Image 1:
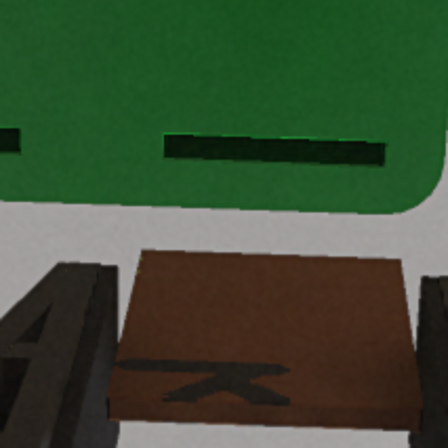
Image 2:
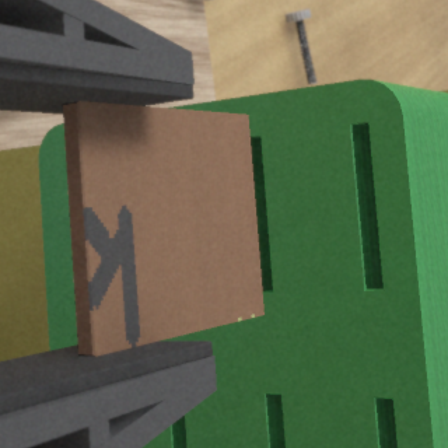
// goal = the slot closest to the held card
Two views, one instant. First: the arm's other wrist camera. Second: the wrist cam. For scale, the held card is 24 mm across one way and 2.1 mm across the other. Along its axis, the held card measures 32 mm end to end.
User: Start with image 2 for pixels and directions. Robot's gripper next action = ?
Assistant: It's lined up and straight, so guide it straight in.
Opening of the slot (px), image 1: x=274, y=150
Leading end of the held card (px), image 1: x=271, y=263
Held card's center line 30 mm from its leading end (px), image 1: x=265, y=403
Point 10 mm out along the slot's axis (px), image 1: x=273, y=178
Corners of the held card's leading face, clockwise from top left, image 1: x=141, y=248, x=400, y=257, x=399, y=279, x=141, y=269
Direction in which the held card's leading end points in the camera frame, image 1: [0.01, -0.46, 0.89]
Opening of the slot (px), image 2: x=366, y=206
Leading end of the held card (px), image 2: x=249, y=214
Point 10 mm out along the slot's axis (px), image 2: x=337, y=208
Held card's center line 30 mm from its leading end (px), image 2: x=91, y=227
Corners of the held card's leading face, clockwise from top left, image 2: x=234, y=116, x=249, y=114, x=265, y=314, x=250, y=314
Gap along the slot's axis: 34.5 mm
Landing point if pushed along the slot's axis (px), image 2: x=368, y=205
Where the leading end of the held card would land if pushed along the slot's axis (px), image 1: x=274, y=152
